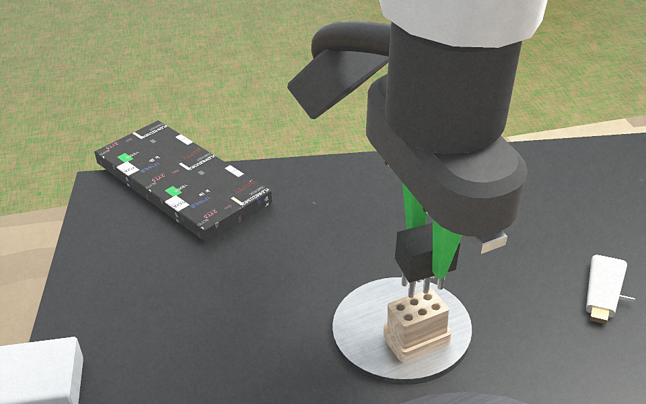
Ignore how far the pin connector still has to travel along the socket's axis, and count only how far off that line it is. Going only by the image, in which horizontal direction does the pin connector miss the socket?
Rightward
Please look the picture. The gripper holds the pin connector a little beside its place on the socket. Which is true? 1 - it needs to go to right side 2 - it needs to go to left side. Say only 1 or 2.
2
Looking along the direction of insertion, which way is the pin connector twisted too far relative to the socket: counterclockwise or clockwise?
clockwise
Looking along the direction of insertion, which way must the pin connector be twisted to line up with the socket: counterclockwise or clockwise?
counterclockwise
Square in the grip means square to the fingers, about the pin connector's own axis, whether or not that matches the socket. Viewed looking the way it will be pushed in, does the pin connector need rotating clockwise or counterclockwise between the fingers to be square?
counterclockwise
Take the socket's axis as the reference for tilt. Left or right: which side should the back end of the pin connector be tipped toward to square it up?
Left
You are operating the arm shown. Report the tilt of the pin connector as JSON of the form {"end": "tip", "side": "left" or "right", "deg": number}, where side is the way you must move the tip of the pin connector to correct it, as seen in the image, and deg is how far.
{"end": "tip", "side": "right", "deg": 3}
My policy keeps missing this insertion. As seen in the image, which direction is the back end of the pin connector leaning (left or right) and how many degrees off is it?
Right, 3 degrees
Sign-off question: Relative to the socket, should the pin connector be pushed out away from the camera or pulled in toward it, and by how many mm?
In toward the camera, 1.2 mm
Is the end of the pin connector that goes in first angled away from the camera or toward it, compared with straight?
away
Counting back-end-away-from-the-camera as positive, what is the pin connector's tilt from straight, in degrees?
-5 degrees
